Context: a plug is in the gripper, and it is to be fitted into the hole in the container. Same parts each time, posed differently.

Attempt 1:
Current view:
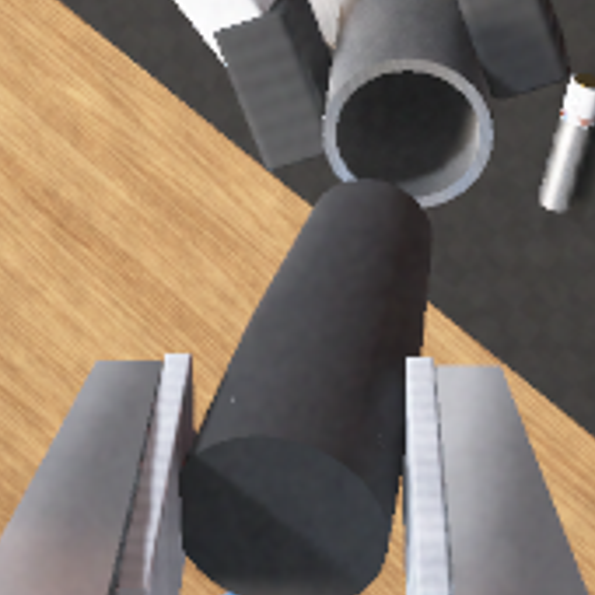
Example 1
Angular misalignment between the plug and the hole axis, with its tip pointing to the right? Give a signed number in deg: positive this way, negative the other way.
8

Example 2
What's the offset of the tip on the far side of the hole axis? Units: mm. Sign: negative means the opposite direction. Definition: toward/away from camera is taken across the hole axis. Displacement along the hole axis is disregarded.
3
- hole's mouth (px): (407, 135)

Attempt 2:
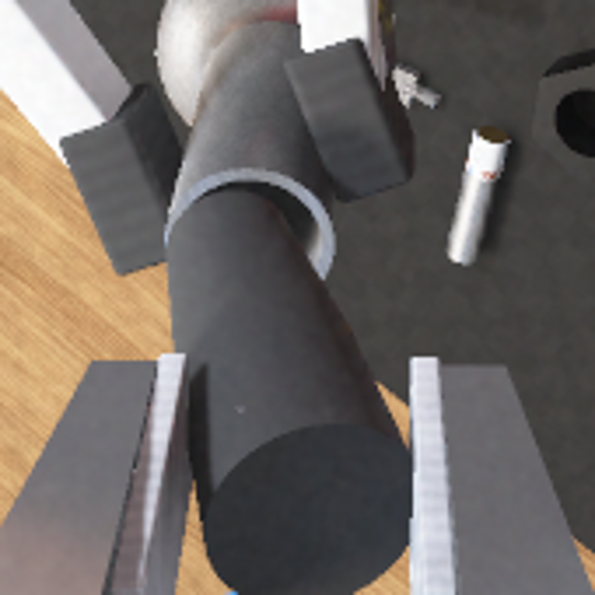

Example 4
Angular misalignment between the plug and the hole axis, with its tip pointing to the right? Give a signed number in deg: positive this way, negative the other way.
-14

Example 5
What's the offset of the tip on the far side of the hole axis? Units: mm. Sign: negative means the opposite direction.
-8
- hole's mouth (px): (249, 243)

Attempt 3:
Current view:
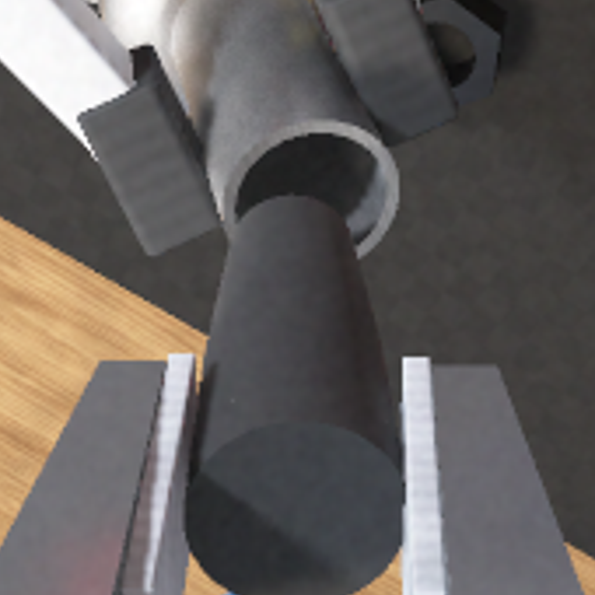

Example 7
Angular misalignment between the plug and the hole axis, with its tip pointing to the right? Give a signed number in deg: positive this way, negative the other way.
9

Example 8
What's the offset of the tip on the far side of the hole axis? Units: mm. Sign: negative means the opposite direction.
3
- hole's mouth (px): (311, 201)

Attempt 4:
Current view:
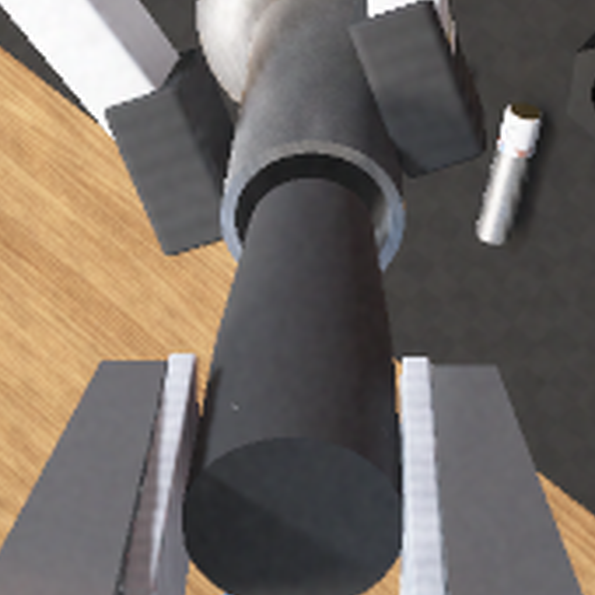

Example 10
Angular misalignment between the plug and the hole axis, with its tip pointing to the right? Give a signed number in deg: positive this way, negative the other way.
0

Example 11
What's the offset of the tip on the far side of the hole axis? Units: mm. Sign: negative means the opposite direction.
0
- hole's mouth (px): (312, 221)

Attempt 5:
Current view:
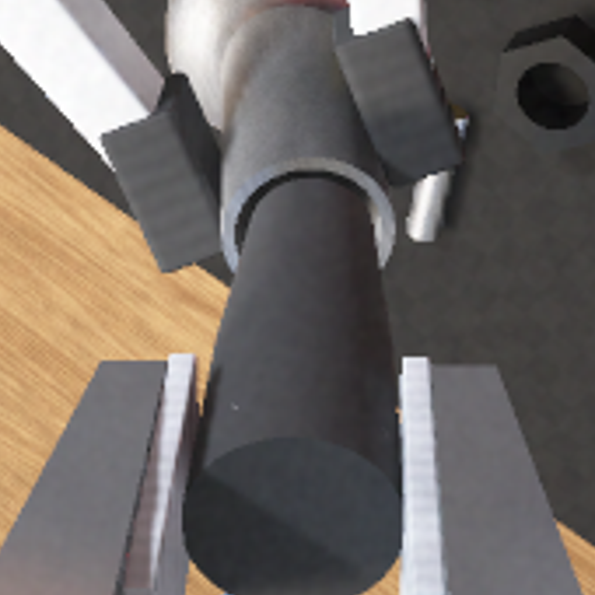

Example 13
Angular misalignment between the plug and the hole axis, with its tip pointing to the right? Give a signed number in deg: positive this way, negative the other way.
5

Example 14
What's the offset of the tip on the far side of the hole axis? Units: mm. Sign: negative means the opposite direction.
-6
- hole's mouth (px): (308, 233)

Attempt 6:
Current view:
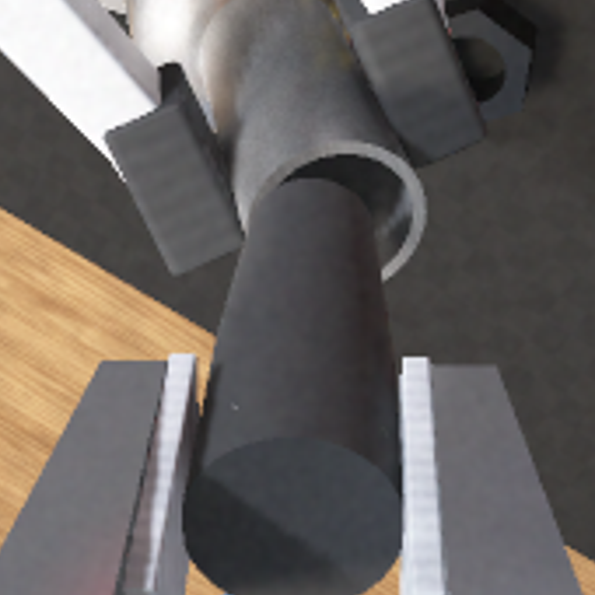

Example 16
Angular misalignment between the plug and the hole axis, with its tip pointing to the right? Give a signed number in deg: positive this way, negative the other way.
12

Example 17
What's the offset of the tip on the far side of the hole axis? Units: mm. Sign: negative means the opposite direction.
-1
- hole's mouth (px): (337, 222)

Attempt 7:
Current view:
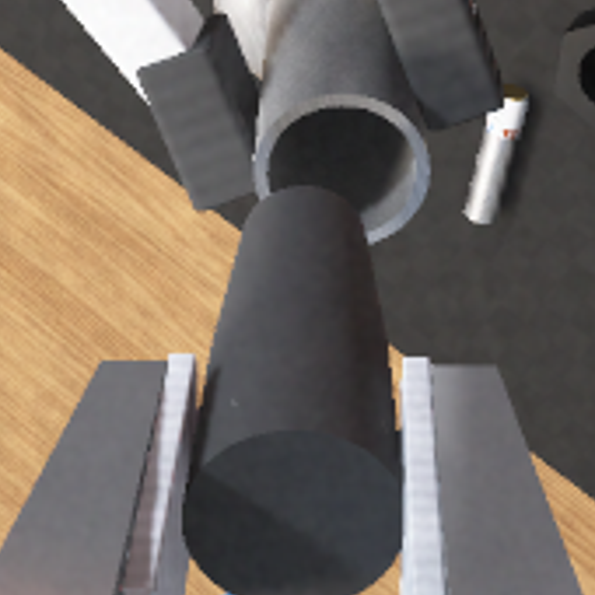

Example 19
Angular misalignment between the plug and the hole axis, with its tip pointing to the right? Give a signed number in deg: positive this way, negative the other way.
0

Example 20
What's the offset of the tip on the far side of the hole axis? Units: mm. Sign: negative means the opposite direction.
3
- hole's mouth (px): (341, 172)

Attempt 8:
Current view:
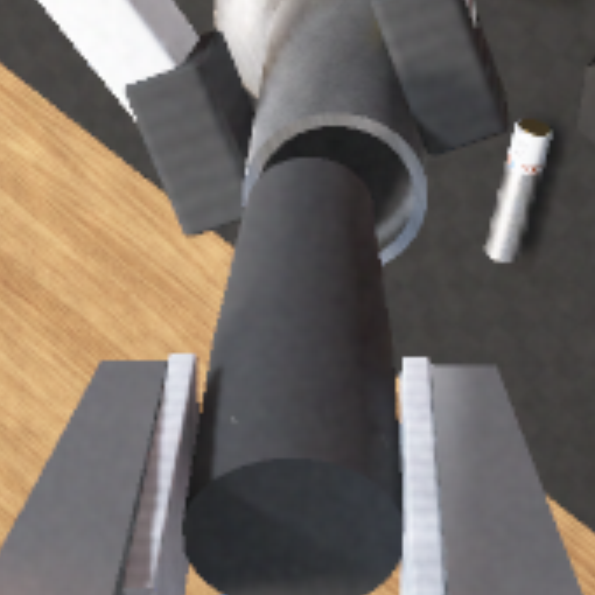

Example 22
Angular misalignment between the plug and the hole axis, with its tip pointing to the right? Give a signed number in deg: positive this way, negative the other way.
-1

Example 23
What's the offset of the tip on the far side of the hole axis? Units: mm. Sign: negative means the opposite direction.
0
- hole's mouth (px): (335, 196)
